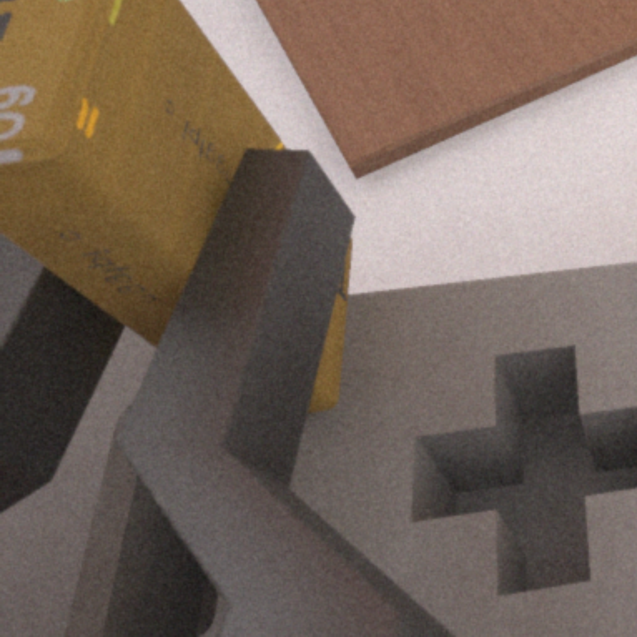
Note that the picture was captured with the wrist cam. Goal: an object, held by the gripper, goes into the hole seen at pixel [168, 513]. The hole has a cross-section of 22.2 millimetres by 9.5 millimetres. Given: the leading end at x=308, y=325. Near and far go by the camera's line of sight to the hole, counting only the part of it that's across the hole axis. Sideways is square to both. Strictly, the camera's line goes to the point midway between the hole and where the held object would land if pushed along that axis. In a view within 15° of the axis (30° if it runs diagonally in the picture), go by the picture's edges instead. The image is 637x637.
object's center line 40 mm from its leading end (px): x=63, y=69
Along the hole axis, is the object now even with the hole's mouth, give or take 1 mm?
yes
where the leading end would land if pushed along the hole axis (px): x=309, y=327
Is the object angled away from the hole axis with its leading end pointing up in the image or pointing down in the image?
up
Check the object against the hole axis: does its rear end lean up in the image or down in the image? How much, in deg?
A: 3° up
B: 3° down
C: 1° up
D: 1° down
B
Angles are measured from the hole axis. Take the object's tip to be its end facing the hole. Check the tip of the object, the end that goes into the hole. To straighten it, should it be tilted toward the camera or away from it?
Away from it
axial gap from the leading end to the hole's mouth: 0.4 mm
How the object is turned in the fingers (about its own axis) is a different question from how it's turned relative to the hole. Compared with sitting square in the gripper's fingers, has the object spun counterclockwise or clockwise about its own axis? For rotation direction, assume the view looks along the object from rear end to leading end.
counterclockwise
